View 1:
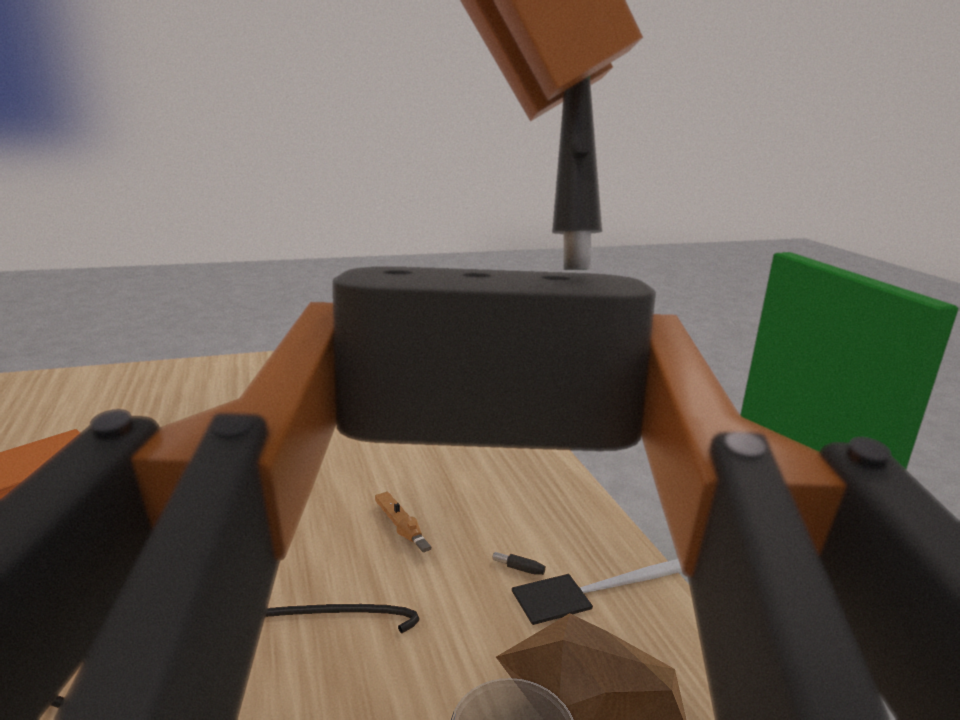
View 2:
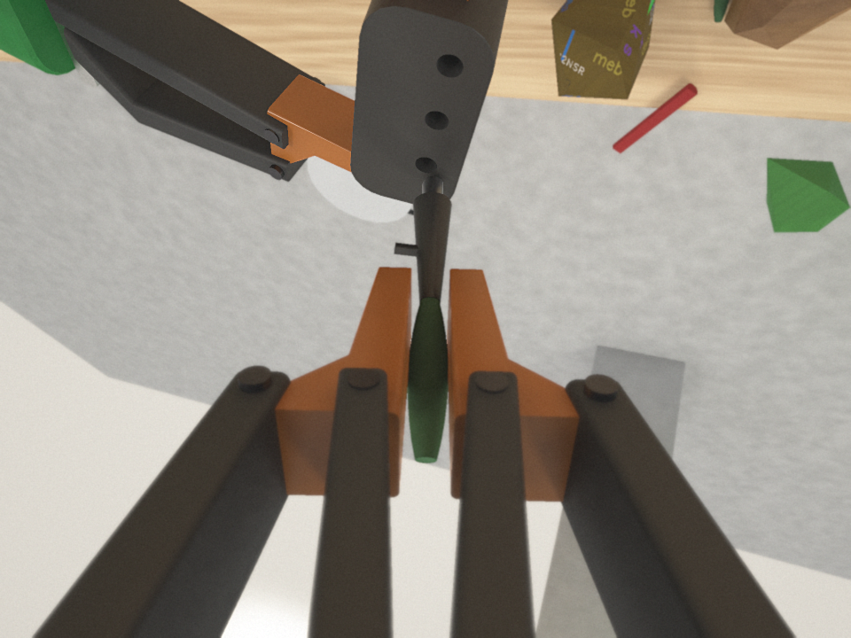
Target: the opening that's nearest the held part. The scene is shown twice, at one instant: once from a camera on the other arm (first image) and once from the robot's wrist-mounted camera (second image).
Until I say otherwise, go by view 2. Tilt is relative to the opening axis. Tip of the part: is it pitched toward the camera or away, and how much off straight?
Away, 3°
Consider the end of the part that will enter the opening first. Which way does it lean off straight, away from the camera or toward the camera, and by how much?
Away from the camera, 3°
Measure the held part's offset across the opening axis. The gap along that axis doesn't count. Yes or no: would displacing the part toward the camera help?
Yes
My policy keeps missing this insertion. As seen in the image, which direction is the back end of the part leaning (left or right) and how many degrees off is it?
Right, 9 degrees
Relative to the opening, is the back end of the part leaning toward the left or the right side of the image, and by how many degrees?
Toward the right side, 9 degrees
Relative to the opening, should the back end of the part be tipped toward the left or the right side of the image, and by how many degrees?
Toward the left side, 9 degrees
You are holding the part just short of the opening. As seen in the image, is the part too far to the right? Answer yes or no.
Yes
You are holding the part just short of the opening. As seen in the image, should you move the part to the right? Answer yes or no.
No
